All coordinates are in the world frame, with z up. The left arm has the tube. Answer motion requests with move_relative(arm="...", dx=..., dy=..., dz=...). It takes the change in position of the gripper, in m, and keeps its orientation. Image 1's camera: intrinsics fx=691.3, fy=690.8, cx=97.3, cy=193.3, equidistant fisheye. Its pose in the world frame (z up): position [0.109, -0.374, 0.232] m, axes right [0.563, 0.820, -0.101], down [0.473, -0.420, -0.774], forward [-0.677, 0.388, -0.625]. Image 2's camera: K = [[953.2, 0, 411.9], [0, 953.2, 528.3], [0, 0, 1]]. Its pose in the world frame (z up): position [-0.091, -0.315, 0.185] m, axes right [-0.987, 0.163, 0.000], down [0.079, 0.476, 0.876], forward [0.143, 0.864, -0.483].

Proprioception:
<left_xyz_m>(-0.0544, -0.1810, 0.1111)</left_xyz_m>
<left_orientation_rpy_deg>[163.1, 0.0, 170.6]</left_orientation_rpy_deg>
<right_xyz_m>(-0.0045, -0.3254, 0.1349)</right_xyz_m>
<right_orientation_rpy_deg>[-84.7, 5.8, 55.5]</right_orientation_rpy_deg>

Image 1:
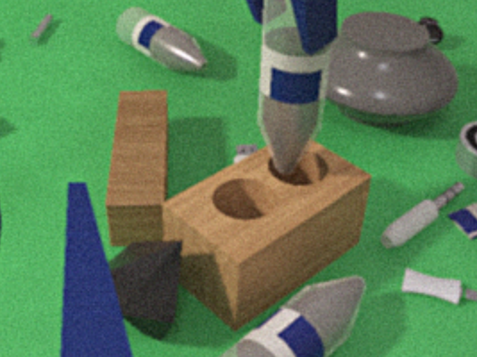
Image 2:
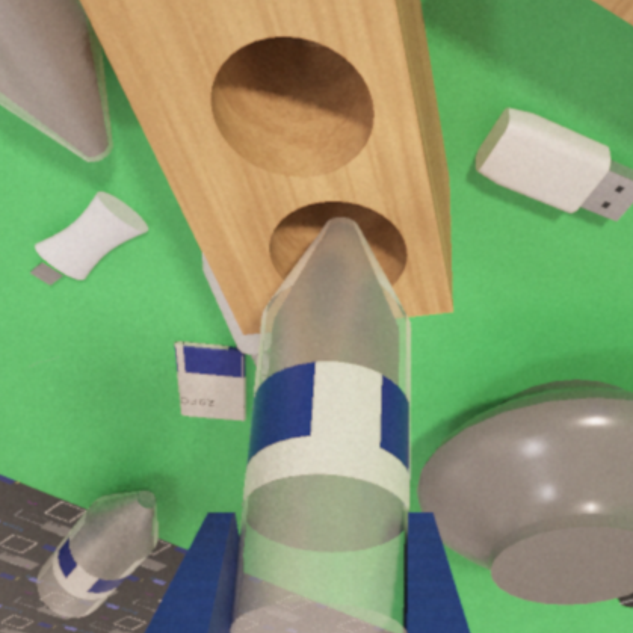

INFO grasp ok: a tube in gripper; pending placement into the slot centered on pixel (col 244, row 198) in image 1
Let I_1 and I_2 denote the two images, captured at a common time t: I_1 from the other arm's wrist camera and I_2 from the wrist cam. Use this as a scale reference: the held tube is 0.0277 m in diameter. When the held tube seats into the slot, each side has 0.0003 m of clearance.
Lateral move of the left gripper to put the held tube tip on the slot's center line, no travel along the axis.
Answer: move_relative(arm="left", dx=0.0023, dy=-0.0277, dz=0.0000)
